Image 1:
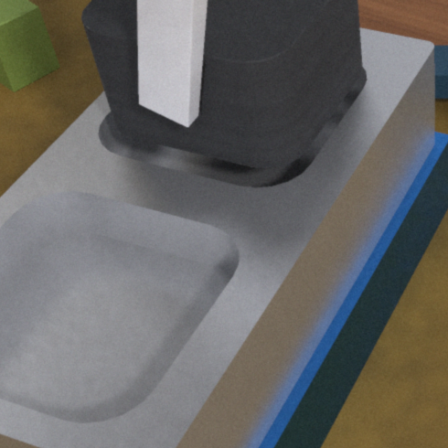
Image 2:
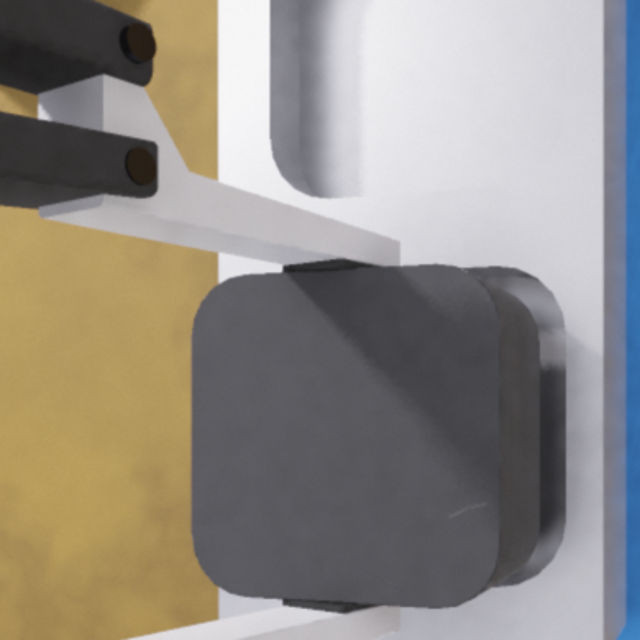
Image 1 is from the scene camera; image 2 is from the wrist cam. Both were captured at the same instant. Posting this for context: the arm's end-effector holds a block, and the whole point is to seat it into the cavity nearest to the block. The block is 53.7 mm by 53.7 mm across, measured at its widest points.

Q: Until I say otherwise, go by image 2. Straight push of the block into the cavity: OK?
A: Yes. It's lined up and straight, so guide it straight in.
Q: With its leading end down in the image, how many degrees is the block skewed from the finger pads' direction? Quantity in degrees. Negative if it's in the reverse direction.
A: 0
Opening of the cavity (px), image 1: (235, 102)
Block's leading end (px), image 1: (241, 92)
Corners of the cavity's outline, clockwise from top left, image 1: (193, 23), (381, 62), (287, 197), (78, 145)
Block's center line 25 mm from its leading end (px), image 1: (225, 5)
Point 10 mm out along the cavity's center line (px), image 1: (229, 69)
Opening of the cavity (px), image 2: (410, 426)
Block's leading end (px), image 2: (399, 434)
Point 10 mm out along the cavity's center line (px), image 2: (392, 426)
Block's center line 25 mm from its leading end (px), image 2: (348, 435)
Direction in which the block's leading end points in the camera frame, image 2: [0.32, 0.00, 0.95]
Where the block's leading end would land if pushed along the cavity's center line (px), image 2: (403, 434)
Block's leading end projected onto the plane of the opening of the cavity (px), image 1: (243, 100)
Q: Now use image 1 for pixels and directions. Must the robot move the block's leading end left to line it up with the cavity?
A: Yes
